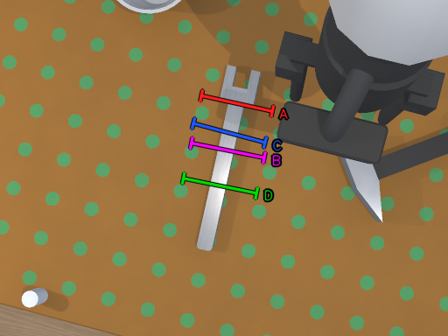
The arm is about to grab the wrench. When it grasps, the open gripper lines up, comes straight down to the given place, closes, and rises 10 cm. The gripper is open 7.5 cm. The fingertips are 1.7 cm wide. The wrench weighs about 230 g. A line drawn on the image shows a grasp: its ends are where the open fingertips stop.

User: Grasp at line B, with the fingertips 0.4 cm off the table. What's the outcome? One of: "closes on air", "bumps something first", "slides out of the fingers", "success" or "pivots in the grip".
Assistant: success
